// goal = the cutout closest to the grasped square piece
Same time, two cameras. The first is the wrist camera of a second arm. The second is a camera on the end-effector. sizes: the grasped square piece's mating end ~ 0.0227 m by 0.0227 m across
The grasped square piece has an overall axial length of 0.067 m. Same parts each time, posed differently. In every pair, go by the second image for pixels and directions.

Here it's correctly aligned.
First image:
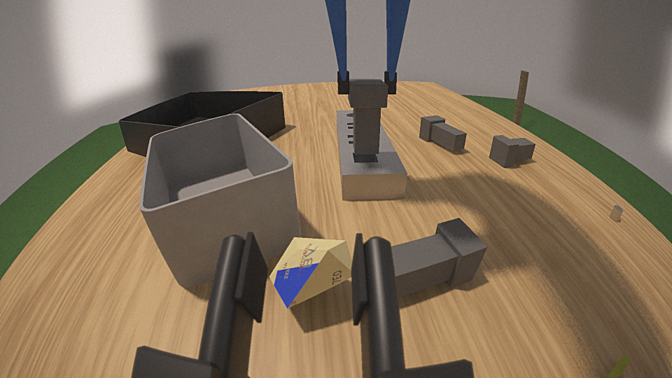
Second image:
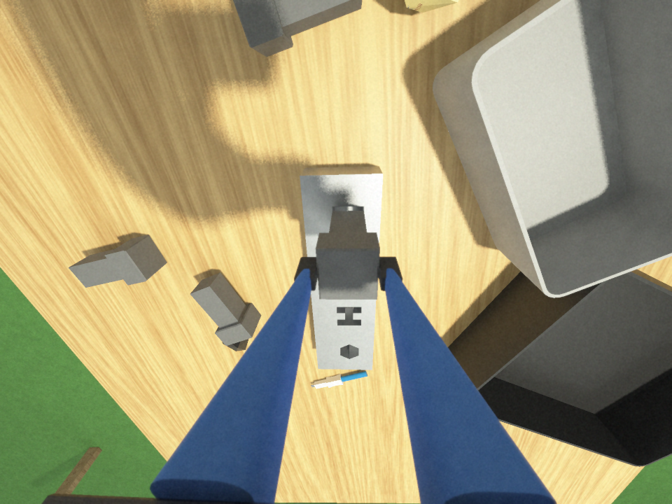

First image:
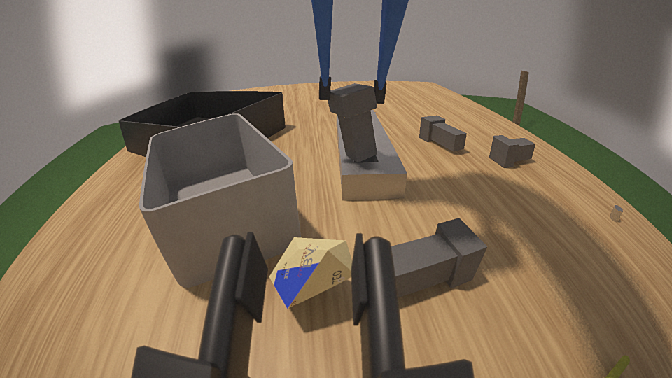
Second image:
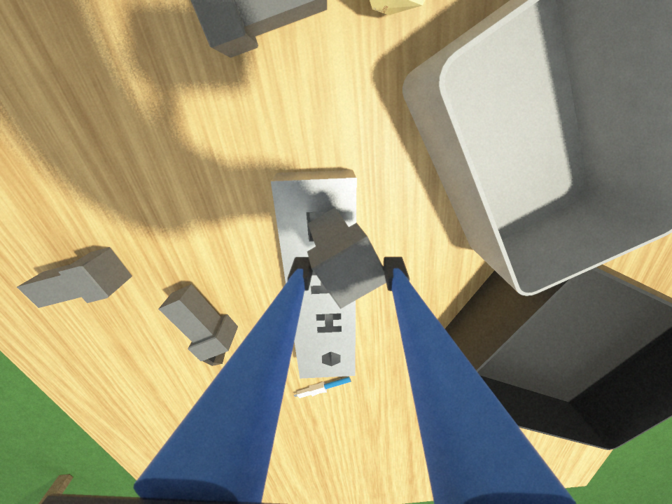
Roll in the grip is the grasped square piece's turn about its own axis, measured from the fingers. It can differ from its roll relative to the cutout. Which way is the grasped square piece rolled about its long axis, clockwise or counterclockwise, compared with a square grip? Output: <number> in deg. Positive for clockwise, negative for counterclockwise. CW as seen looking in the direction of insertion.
-26.1
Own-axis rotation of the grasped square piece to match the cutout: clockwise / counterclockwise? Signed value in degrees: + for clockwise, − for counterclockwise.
+26.0
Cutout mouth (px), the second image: (323, 226)
